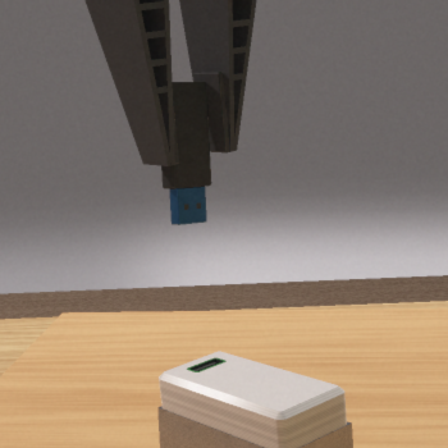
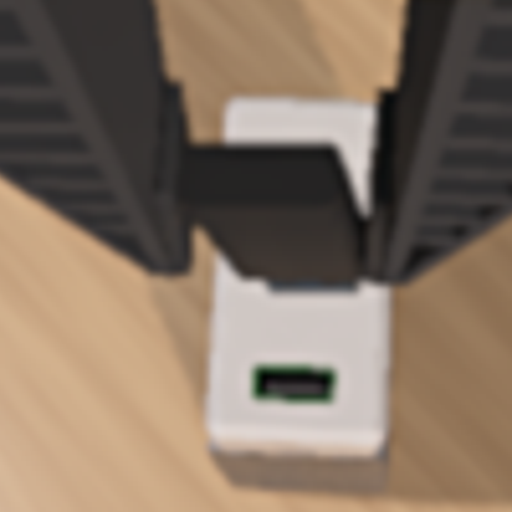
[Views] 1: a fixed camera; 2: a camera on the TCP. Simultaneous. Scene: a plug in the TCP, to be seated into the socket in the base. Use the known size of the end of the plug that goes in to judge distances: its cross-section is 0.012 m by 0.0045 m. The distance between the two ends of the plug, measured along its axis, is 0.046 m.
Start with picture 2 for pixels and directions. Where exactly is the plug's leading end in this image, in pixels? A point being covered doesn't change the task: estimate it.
(314, 277)
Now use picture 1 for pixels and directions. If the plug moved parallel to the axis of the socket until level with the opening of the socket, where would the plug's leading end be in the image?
(204, 368)
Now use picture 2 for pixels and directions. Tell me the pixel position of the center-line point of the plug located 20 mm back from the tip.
(294, 239)
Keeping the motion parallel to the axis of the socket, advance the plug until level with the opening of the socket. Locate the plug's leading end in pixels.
(311, 370)
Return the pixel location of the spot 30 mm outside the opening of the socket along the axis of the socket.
(293, 337)
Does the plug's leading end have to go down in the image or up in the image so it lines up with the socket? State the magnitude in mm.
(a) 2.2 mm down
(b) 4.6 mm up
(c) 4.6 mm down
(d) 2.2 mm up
a
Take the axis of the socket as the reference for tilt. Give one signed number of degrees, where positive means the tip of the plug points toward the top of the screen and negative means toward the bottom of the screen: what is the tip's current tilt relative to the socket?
4
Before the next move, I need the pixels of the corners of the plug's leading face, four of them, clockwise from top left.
(270, 261), (360, 261), (359, 295), (269, 294)
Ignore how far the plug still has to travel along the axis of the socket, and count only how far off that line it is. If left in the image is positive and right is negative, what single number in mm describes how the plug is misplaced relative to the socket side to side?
-3.0 mm
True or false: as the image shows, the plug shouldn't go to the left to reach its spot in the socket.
False
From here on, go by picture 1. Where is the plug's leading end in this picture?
(189, 223)
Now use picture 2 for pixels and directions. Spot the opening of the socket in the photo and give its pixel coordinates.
(294, 383)
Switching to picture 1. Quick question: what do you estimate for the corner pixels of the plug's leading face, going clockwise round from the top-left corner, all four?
(170, 224), (198, 221), (207, 222), (179, 225)
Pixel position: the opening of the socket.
(206, 365)
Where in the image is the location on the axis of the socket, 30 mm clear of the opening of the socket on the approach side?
(197, 282)
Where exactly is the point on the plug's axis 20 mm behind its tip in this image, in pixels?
(186, 162)
